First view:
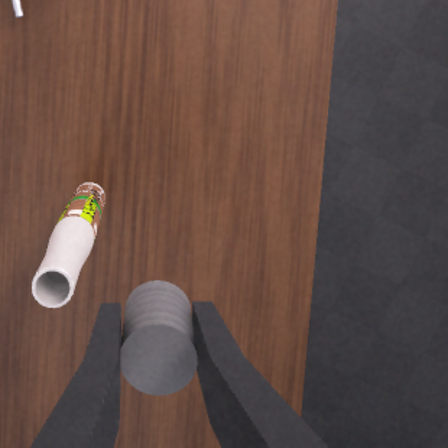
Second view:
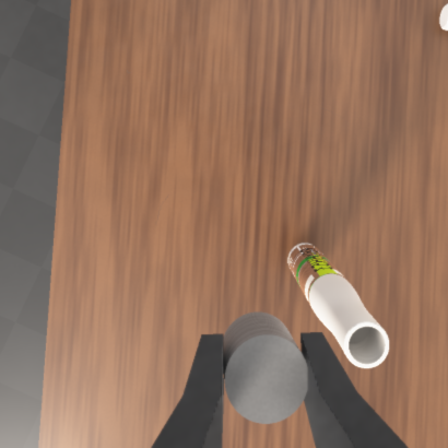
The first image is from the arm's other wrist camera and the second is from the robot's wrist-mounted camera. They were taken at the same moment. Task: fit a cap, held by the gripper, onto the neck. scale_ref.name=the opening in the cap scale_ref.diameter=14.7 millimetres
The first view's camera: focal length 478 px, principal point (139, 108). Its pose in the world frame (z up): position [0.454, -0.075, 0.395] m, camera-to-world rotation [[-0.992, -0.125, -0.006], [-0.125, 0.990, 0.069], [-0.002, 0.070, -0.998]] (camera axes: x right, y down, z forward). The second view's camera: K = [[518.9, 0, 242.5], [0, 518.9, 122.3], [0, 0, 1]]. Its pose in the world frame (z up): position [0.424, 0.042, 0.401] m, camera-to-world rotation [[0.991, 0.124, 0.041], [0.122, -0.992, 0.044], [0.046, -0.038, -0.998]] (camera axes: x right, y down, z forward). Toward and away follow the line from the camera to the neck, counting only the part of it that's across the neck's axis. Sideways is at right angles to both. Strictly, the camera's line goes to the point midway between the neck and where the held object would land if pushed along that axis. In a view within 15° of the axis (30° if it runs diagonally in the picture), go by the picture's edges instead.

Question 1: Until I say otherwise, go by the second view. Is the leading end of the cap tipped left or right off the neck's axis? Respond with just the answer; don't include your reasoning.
left
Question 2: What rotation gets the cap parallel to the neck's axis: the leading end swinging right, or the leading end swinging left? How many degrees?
4° right
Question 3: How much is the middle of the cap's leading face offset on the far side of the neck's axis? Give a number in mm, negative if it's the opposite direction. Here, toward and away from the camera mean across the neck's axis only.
-15.7
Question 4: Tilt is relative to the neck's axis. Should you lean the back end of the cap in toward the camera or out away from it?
away
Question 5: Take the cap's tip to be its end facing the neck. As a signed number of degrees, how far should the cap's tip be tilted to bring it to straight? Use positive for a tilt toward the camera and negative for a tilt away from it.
+3°
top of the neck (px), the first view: (52, 287)
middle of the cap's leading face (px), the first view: (157, 310)
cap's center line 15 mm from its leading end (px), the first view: (158, 344)
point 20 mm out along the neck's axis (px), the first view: (38, 322)
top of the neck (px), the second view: (366, 345)
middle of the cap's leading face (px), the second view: (256, 348)
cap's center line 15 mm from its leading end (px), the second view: (263, 369)
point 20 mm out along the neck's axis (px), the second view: (390, 377)
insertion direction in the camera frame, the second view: [-0.05, 0.04, 1.00]
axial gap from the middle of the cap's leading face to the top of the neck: 8.3 mm
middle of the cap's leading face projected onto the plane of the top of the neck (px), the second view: (254, 336)
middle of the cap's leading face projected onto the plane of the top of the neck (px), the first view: (156, 297)
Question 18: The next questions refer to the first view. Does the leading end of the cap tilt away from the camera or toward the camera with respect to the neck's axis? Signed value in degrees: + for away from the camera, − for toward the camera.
-5
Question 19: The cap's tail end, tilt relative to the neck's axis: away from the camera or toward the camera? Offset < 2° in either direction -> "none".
away
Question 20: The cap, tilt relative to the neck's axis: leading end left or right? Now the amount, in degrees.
1° right
